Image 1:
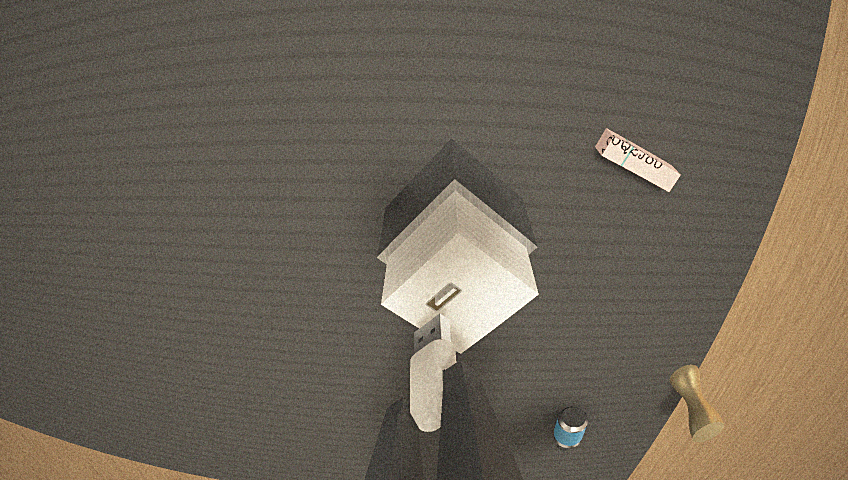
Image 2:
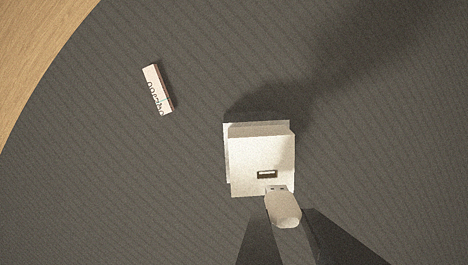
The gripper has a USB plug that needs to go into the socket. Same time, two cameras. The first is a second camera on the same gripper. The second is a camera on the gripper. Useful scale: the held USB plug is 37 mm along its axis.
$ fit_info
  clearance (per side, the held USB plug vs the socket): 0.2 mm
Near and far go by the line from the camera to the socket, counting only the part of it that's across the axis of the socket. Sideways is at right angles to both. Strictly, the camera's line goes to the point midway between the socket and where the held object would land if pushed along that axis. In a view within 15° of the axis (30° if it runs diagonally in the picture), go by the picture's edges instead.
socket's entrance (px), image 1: [443, 297]
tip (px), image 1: [431, 326]
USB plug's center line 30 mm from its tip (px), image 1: [434, 401]
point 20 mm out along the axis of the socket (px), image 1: [444, 339]
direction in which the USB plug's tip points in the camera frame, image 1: [-0.01, -0.56, 0.83]
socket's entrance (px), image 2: [267, 174]
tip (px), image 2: [275, 188]
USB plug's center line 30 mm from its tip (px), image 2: [285, 214]
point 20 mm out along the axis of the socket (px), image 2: [272, 188]
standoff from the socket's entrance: 14.0 mm
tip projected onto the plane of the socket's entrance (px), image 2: [271, 178]
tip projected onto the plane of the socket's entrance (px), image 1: [431, 297]
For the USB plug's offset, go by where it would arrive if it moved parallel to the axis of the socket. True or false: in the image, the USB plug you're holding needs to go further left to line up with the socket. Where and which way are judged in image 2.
True
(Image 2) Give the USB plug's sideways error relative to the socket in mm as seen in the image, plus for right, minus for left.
+1.8 mm
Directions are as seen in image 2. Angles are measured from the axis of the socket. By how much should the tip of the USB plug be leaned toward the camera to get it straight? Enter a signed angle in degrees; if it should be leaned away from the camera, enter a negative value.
2°
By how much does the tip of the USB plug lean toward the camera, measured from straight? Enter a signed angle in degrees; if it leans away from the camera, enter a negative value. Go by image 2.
-2°
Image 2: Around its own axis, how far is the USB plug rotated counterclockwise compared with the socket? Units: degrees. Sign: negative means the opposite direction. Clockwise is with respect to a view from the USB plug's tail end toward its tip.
-3
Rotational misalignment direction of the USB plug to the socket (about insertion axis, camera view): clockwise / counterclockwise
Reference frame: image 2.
clockwise
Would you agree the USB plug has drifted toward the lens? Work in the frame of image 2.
No
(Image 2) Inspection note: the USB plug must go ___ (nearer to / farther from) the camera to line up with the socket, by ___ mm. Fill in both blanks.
Nearer to, 3.6 mm
